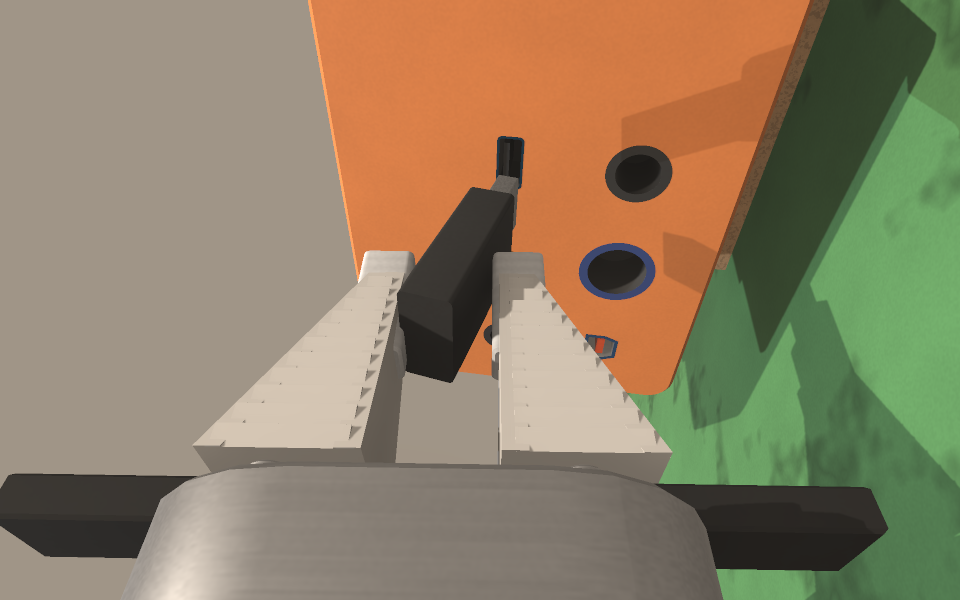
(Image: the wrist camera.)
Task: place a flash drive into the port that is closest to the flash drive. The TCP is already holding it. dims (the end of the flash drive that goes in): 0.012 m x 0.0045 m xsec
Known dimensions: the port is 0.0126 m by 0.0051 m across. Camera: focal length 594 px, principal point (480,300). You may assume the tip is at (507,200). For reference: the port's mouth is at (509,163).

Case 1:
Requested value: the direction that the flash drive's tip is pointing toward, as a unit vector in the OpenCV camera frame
[0.31, -0.60, 0.74]
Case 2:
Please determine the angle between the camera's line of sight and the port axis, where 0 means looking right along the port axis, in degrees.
31.1 degrees
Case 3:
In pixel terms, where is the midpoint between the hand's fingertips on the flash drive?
(454,267)
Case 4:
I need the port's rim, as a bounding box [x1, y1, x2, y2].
[498, 138, 522, 187]
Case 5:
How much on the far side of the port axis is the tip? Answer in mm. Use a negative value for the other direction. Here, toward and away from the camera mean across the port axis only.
2.0
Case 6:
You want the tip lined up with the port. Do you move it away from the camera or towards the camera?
towards
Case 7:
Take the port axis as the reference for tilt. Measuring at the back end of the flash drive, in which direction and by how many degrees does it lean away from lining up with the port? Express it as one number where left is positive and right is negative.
+10.1°
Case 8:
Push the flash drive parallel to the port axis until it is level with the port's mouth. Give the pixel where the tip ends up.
(513,171)
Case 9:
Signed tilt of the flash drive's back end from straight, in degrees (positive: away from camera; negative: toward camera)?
-2.8°
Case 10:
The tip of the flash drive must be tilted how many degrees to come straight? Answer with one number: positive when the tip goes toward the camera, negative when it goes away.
+2.8°
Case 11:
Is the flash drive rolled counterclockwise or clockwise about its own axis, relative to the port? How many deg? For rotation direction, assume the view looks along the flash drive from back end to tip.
counterclockwise, 0.5 degrees
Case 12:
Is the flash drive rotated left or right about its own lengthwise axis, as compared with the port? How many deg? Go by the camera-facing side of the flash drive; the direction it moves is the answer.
left, 0.5 degrees
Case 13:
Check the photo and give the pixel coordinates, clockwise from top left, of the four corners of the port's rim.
(499,138), (522,139), (519,187), (498,185)
